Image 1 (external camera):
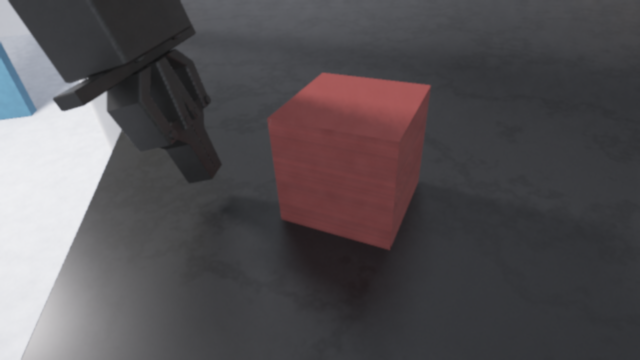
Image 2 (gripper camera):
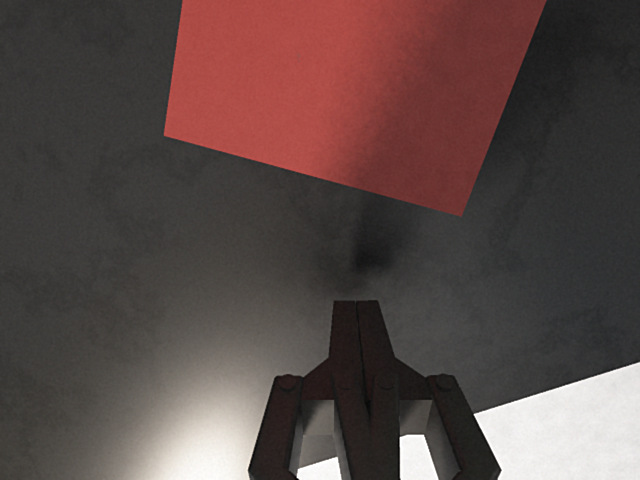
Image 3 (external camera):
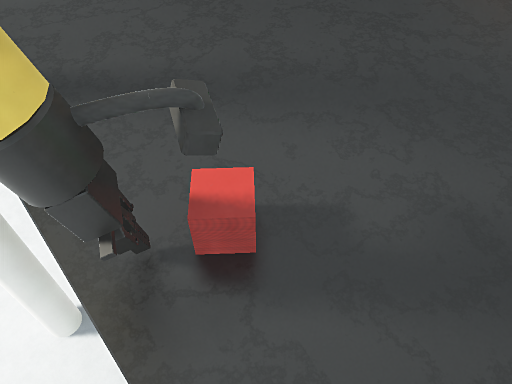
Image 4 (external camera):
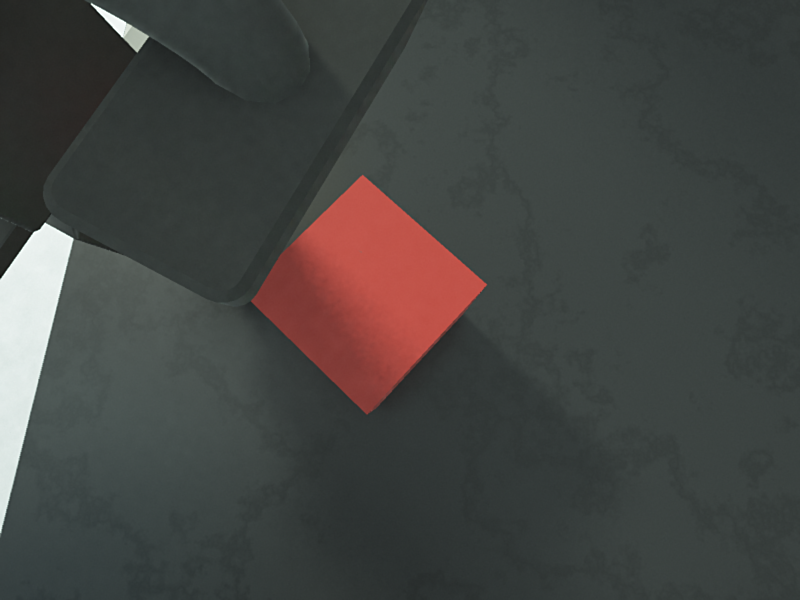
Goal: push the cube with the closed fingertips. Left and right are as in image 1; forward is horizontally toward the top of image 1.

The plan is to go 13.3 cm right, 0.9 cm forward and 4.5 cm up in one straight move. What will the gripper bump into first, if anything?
The cube
